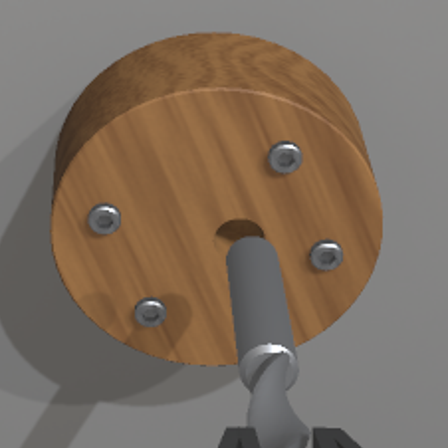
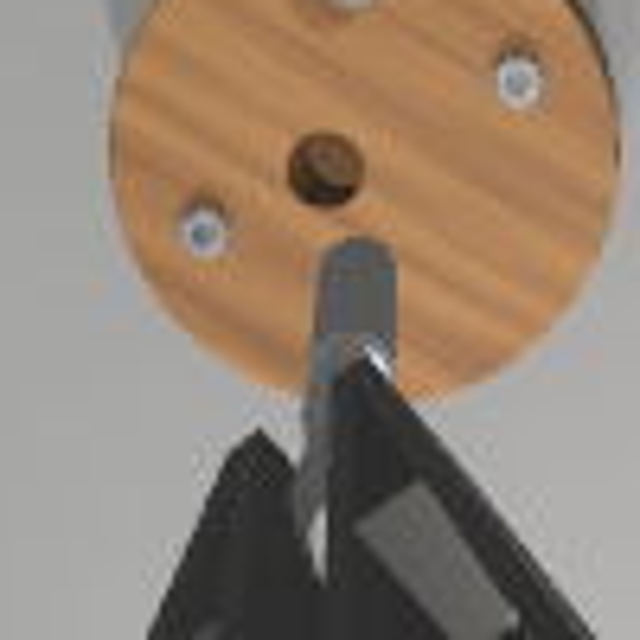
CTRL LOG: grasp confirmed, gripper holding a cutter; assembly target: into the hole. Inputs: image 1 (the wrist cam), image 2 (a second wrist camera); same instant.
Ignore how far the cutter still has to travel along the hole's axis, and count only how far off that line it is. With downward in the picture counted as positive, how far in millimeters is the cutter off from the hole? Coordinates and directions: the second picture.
+7 mm

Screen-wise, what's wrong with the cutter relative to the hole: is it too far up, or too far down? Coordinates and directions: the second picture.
It's too far down on the screen.

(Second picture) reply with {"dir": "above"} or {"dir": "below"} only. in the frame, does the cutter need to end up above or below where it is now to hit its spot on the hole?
{"dir": "above"}

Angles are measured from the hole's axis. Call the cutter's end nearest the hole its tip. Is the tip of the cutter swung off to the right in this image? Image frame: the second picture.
No.

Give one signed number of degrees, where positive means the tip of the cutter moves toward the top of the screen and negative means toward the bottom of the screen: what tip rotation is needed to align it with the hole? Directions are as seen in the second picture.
-6

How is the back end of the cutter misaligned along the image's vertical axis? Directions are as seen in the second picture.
Tilted down

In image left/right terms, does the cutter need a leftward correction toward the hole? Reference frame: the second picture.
Yes

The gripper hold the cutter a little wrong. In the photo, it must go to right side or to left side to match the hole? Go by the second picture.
Left side

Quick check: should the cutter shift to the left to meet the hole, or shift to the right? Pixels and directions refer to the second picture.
It should shift to the left.
